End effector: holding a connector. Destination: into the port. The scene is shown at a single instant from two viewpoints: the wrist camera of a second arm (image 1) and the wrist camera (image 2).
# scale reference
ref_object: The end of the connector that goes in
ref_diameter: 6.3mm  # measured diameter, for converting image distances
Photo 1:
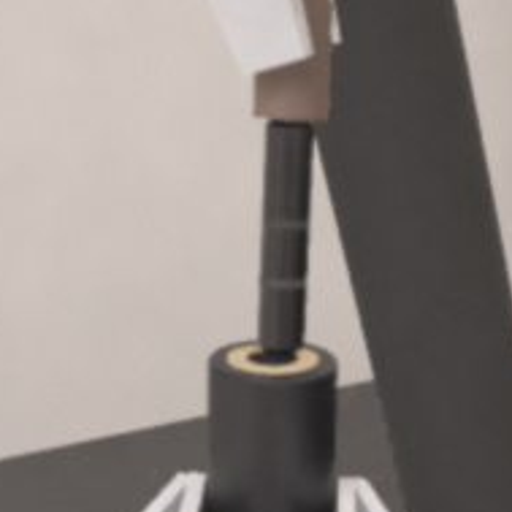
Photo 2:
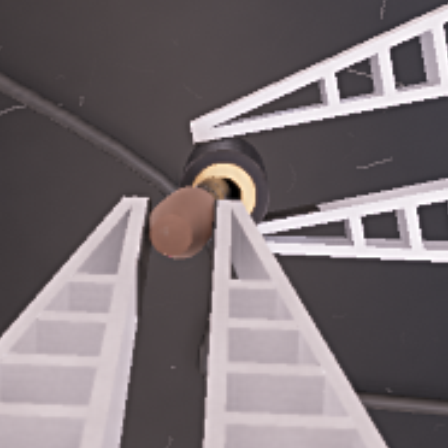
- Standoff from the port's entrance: 0 mm

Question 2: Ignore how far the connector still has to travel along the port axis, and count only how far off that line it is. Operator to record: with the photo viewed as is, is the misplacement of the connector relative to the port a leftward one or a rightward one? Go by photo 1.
Rightward

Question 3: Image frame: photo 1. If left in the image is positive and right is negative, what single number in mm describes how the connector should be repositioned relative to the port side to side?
+1 mm
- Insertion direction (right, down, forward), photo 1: [-0.03, 0.92, 0.39]
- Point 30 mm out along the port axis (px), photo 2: [221, 219]
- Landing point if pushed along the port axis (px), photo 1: [280, 354]
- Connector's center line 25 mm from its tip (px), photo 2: [195, 211]
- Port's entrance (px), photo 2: [223, 195]
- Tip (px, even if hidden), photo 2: [213, 192]
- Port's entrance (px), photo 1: [272, 358]

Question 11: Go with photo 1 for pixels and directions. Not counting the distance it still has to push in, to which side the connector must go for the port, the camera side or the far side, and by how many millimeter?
To the camera side, 2 mm.

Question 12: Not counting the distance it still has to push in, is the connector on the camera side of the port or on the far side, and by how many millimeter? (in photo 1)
On the far side, 2 mm.
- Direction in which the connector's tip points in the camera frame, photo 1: [-0.05, 0.96, 0.29]
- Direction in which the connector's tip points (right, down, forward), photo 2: [0.13, -0.13, 0.98]
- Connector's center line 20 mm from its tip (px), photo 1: [286, 198]
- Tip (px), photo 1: [280, 351]
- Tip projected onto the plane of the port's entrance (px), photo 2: [213, 192]

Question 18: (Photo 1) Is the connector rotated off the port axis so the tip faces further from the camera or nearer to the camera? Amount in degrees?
6 degrees nearer
